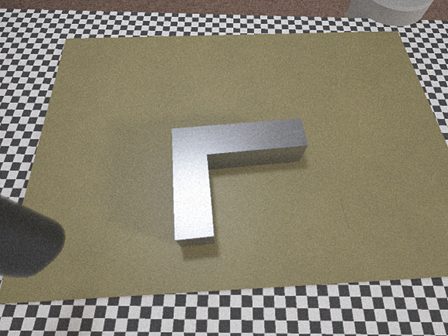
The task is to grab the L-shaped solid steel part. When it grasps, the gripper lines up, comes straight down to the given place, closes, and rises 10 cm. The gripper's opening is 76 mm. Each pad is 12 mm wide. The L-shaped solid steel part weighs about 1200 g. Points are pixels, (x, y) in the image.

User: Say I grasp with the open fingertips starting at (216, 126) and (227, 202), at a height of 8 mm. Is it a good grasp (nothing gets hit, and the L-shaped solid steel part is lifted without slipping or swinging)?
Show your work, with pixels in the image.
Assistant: Way in: clear.
The fingers overlap it by 23 mm from their tips.
Width at the pads: 27 mm
Once gripped, the pads press on it head-on.
Weight: about 1200 g
Center of mass: (222, 165), 16 mm horizontally from the middle of where it's gripped
The pads can hold that.
Answer: Yes.
